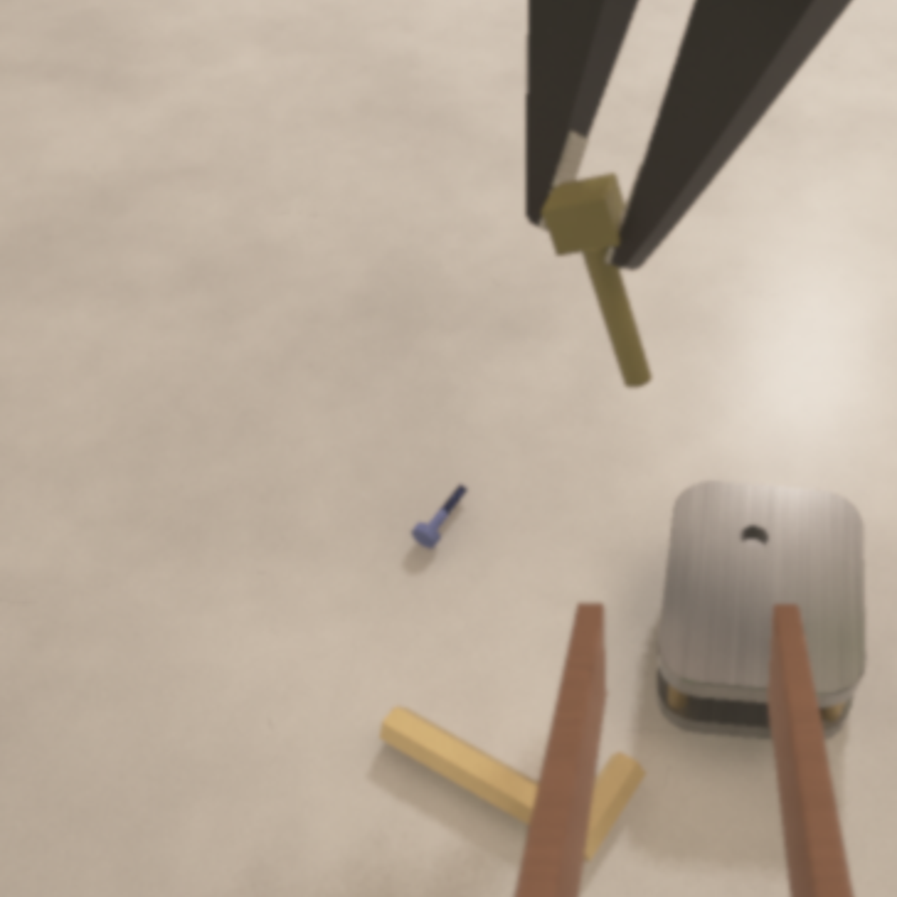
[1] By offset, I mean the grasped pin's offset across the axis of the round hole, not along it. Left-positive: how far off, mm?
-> 29 mm

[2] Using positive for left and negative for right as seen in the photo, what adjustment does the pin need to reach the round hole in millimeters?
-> -29 mm

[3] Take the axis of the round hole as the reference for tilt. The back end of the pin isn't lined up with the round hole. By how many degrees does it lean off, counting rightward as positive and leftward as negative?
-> -16°

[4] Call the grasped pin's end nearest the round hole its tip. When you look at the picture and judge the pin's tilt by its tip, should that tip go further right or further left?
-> The tip should go further left.

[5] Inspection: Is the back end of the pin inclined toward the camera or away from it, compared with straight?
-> The back end is inclined 12° away from the camera.

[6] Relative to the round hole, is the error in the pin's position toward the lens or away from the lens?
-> Away from the lens

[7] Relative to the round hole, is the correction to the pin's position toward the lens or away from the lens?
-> Toward the lens

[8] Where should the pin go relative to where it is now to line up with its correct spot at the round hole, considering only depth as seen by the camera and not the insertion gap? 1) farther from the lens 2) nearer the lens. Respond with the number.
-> 2
